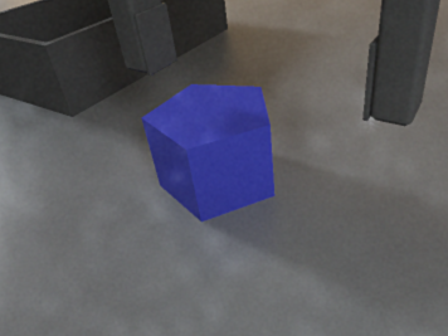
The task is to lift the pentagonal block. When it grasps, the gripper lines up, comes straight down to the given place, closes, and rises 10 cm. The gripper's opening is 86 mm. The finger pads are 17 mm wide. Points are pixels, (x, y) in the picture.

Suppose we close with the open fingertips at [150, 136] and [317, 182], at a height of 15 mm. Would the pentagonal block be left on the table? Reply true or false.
false
